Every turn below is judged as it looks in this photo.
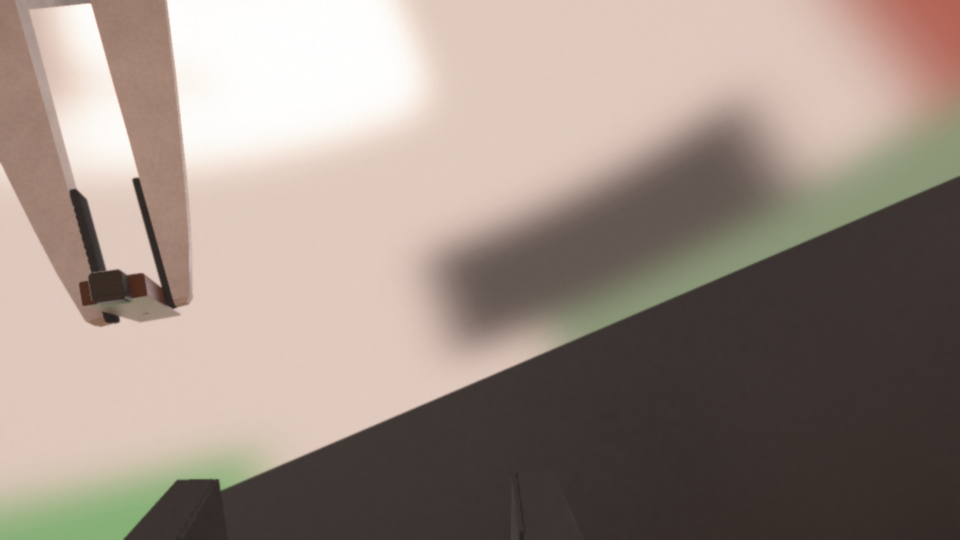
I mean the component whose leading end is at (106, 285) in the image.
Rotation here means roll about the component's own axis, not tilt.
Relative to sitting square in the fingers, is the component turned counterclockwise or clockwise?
Clockwise
